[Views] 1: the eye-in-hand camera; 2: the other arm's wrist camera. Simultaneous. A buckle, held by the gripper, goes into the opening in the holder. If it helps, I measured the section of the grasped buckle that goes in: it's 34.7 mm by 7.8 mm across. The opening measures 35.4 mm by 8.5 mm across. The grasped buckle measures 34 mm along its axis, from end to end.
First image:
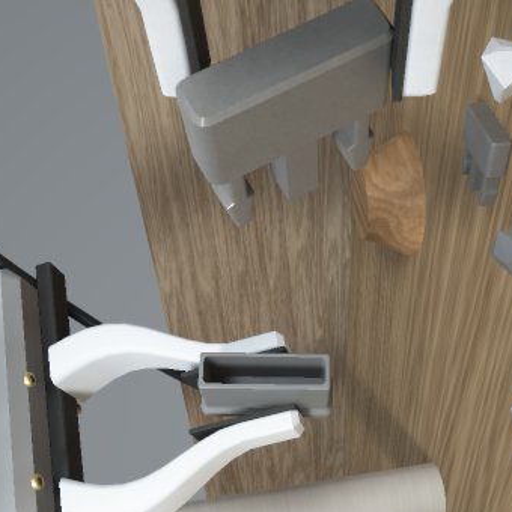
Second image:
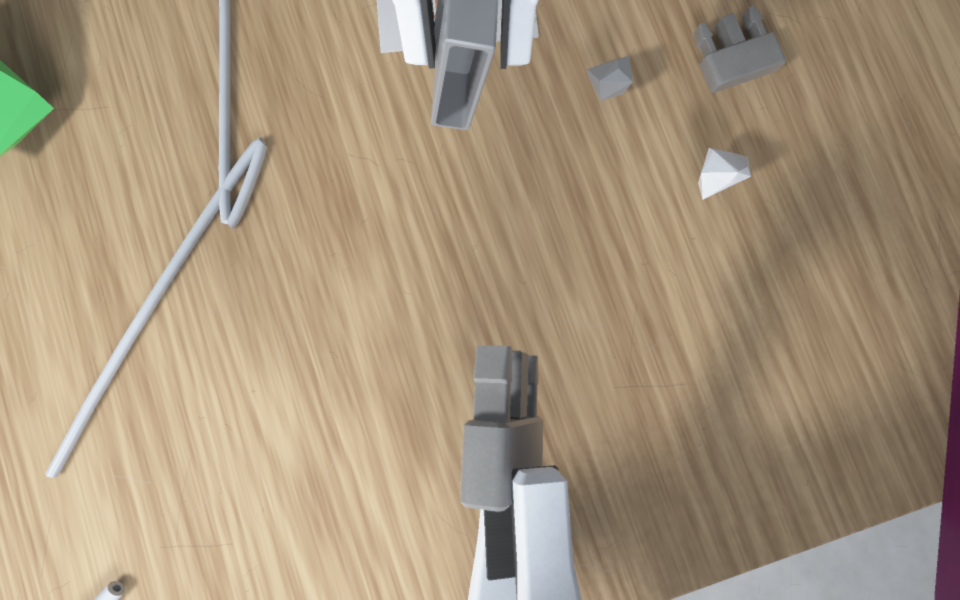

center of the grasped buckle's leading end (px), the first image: (295, 181)
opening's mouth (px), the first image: (264, 370)
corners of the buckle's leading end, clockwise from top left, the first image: (221, 199), (349, 137), (367, 164), (238, 227)
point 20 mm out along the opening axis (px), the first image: (261, 342)
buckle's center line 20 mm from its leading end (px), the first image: (290, 116)
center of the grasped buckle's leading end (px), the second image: (510, 351)
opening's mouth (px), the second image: (458, 92)
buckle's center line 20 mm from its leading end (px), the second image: (507, 432)
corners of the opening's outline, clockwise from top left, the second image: (450, 44), (489, 51), (465, 128), (435, 124)
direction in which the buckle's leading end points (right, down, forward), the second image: [0.04, -0.98, 0.18]
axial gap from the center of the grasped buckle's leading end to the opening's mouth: 63 mm
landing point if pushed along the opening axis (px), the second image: (521, 120)
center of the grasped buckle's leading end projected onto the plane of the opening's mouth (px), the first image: (296, 311)

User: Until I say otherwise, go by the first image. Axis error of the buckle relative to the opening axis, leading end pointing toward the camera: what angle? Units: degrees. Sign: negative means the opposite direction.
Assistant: +1

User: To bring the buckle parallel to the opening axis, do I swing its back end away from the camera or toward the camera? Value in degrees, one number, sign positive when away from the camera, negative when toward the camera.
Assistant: -1

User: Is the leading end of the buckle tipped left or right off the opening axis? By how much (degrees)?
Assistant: right, 2 degrees

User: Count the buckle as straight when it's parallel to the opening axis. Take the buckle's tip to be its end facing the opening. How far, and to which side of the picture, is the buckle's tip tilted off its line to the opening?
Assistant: 2° to the right

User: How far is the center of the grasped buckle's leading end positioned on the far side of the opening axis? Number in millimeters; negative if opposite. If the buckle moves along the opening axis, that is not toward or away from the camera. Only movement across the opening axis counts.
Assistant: +18

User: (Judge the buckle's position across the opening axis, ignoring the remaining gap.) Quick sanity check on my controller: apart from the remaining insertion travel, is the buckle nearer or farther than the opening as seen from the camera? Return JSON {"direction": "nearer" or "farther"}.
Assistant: {"direction": "farther"}

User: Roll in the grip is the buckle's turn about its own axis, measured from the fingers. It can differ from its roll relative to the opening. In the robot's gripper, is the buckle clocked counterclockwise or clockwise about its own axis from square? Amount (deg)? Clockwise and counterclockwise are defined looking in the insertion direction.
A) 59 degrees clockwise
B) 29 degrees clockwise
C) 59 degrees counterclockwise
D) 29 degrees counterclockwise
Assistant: D

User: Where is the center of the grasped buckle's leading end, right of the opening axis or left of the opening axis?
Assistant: right

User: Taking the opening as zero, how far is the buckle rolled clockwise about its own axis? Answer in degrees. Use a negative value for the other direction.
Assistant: -29
